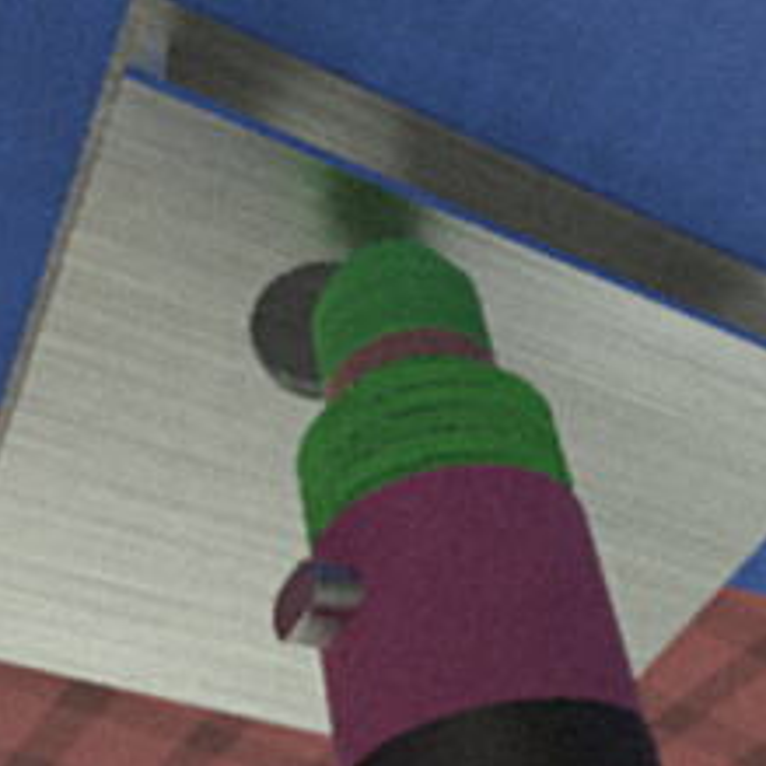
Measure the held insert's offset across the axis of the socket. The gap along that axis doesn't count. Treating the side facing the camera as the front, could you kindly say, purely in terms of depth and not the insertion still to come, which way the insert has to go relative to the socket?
Toward the back
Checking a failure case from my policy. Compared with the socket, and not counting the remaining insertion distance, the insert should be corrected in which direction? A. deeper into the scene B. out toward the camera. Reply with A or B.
A
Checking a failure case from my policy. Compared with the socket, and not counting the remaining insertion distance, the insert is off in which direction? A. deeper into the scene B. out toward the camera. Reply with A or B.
B
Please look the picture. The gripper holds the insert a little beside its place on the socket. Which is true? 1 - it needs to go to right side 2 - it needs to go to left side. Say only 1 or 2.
2
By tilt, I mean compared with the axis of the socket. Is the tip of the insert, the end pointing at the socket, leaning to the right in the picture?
No
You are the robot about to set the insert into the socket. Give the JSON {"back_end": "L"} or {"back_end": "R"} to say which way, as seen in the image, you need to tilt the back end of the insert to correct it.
{"back_end": "L"}
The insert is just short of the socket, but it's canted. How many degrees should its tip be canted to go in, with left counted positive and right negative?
-3.2°
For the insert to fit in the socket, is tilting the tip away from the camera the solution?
Yes
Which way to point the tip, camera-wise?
Away from the camera.
